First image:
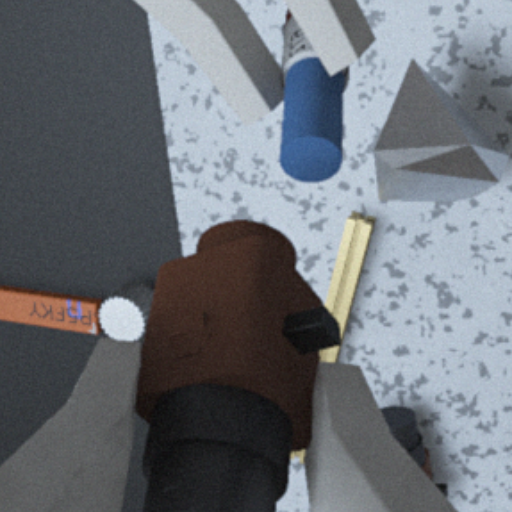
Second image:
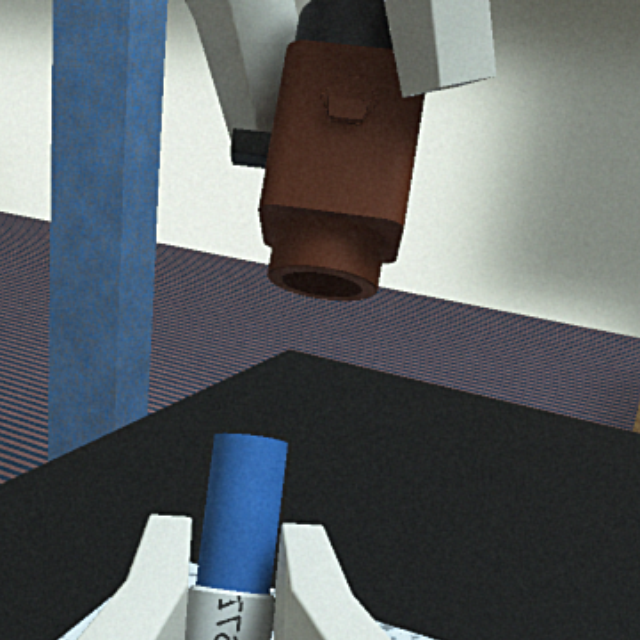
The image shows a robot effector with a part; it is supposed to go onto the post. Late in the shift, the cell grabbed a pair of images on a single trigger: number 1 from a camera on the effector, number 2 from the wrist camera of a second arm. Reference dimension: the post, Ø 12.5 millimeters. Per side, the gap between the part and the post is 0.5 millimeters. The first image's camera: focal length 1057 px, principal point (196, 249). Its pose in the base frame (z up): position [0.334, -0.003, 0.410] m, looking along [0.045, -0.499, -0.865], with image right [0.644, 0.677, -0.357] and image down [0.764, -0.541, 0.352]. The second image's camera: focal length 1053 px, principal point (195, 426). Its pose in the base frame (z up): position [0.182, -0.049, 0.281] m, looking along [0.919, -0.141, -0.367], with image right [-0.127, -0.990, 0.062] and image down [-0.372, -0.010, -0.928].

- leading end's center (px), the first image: (246, 252)
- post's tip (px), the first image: (310, 160)
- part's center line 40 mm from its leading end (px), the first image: (219, 443)
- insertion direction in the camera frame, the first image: [0.11, -0.73, 0.67]
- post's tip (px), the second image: (251, 439)
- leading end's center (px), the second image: (321, 284)
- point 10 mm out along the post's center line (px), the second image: (258, 382)
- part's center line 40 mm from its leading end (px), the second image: (359, 60)
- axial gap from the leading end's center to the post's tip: 26.4 mm
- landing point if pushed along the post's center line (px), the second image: (303, 441)
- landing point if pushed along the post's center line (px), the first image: (256, 155)
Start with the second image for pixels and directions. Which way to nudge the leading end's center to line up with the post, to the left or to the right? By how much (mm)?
left, 8.7 mm
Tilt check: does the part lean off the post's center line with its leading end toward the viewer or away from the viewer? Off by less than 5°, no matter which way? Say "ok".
ok
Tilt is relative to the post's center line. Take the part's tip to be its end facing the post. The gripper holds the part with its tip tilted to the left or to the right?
The tip is tilted to the left.
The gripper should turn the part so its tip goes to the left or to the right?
So the tip goes to the right.
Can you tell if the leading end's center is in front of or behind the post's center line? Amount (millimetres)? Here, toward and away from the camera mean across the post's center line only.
in front, 6.5 mm
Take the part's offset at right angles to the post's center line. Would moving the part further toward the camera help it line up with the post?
No
